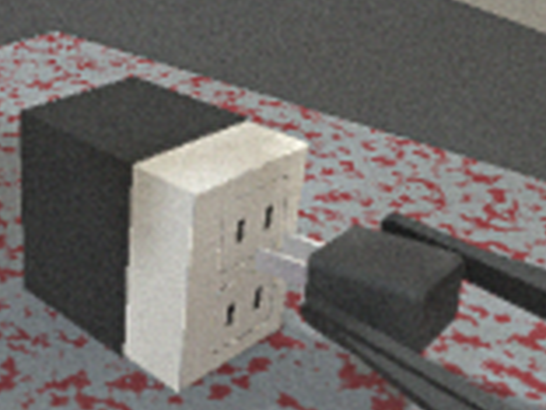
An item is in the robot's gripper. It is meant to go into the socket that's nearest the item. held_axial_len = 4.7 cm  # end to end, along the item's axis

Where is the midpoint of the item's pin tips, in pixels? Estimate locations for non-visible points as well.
[269, 249]

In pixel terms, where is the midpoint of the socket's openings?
[254, 224]

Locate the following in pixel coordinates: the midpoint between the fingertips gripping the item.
[343, 263]

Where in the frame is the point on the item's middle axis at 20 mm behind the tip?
[335, 271]

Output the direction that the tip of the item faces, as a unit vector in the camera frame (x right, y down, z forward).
[-0.70, -0.24, 0.67]

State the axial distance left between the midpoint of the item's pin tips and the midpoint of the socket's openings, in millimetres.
6.4 mm

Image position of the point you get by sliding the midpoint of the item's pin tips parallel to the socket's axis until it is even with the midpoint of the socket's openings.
[251, 240]

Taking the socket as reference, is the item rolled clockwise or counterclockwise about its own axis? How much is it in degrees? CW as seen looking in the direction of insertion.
Can't tell exactly from this view: probably between 25° clockwise and 8° counterclockwise. I'd look again from closer, or from another side.

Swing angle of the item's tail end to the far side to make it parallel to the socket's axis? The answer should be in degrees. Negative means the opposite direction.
0

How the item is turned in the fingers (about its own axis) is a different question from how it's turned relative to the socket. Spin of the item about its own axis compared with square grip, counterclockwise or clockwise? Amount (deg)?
Can't tell exactly from this view: probably between 33° clockwise and 1° clockwise. I'd look again from closer, or from another side.

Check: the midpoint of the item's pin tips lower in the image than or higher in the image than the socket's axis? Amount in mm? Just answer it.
Lower, 4.6 mm

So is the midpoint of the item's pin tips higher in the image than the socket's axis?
No

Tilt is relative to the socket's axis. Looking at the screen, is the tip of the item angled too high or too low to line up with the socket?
Too low

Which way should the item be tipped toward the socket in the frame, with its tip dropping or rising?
rising

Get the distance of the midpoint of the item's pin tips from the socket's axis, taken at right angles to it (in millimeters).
5.2 mm
